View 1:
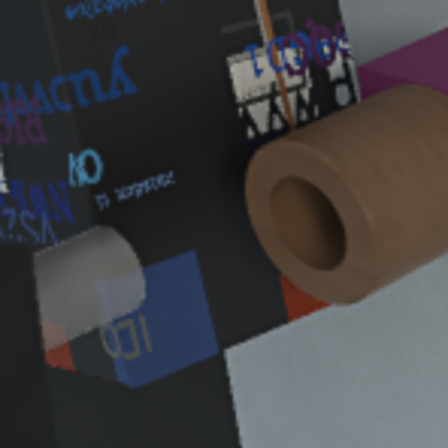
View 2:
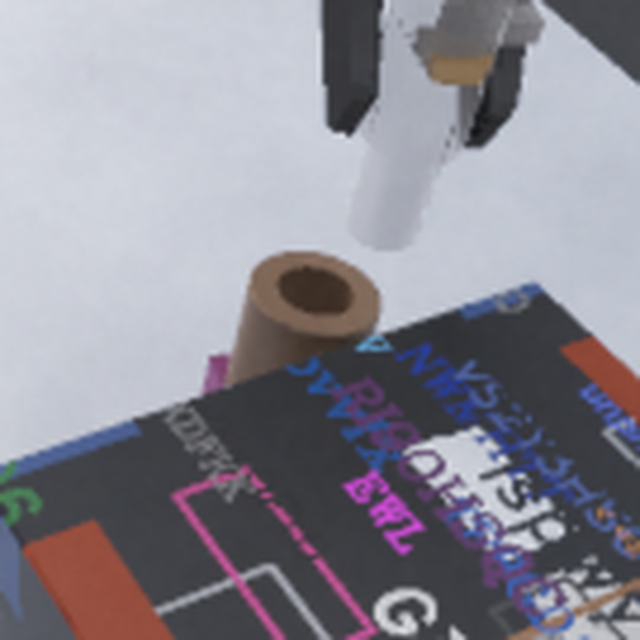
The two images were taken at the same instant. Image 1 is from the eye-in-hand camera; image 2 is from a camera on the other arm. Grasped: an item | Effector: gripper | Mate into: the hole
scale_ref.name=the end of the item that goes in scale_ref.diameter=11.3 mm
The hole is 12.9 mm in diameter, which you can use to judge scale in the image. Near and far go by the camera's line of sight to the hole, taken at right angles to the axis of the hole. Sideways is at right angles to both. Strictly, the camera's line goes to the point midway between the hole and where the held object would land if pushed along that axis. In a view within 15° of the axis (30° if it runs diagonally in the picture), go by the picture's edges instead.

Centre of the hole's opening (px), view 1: (307, 223)
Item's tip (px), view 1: (118, 266)
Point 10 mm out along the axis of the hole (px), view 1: (249, 252)
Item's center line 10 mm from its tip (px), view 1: (55, 294)
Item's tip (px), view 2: (380, 229)
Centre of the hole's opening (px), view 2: (316, 290)
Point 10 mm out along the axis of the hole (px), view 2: (329, 242)
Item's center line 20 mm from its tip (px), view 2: (415, 117)
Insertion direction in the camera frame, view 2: [-0.16, 0.73, 0.67]
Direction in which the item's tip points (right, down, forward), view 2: [-0.16, 0.71, 0.69]
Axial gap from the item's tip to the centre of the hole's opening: 2.16 cm
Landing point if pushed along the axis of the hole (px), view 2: (347, 338)
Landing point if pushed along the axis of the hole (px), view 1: (241, 207)

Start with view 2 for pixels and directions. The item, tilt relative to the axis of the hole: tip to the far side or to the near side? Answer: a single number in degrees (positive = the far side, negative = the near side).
2

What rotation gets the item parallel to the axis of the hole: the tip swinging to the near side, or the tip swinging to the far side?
Near side

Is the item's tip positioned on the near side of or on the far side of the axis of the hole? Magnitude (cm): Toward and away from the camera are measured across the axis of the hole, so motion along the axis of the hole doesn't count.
0.99 cm to the near side

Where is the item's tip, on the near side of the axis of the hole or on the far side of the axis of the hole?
Near side

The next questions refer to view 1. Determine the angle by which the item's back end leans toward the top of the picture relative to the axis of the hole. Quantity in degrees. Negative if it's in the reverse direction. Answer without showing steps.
1
